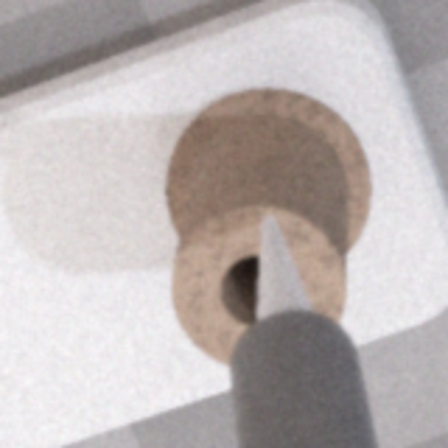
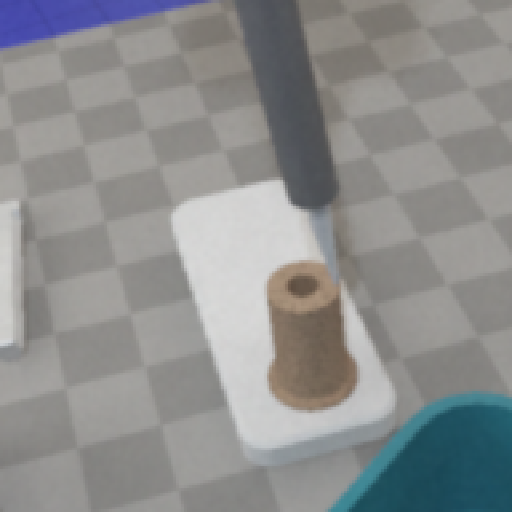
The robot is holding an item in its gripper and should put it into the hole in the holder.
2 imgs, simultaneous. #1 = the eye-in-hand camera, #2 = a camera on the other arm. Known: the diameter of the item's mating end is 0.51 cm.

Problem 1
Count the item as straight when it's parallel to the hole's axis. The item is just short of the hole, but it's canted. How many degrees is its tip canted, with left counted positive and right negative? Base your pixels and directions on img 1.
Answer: +7°

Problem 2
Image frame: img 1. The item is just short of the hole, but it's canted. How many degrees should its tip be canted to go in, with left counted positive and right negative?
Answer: -7°

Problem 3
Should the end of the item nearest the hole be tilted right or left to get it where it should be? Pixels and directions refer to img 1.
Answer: right

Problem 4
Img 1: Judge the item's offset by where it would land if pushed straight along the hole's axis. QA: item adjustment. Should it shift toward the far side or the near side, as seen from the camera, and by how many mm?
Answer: Far side, 6.2 mm

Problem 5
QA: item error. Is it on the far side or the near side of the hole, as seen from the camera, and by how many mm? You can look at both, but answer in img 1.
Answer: Near side, 6.2 mm

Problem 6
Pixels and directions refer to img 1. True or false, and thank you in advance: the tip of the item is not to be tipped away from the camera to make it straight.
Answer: False

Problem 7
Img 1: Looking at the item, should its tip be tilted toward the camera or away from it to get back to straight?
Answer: away

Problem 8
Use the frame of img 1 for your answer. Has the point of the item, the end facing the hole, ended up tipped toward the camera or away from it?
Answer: Toward the camera
